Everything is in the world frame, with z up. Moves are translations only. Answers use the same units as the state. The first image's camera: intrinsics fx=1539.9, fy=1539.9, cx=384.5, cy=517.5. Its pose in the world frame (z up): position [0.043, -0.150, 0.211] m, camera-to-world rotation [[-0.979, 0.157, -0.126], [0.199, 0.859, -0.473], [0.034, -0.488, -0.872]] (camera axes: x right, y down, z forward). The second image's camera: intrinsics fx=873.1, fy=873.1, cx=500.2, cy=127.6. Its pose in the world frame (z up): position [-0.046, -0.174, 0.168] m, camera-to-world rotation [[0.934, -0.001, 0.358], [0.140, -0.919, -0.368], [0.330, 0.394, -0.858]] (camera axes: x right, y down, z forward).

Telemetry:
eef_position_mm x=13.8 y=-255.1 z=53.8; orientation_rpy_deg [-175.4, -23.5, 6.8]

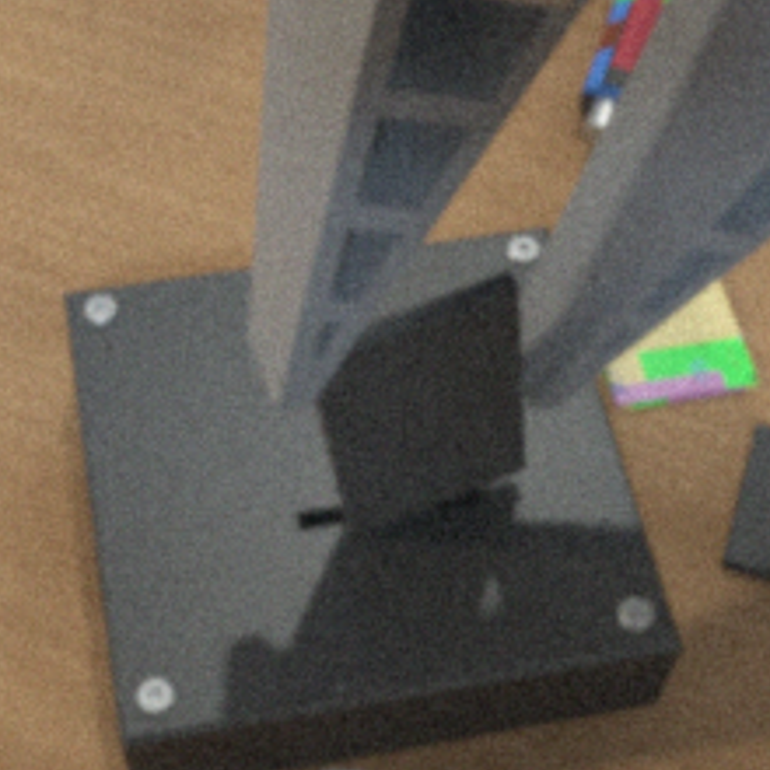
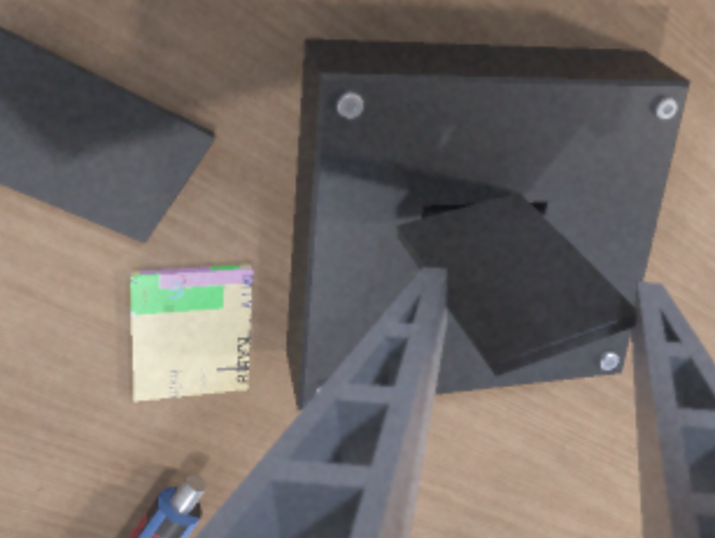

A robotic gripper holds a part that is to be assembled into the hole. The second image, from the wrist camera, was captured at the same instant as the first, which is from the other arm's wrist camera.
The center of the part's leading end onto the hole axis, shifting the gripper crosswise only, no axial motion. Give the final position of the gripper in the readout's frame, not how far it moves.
x=20.2 y=-255.6 z=53.8

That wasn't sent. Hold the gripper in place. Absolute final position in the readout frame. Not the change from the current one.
x=13.8 y=-255.1 z=53.8
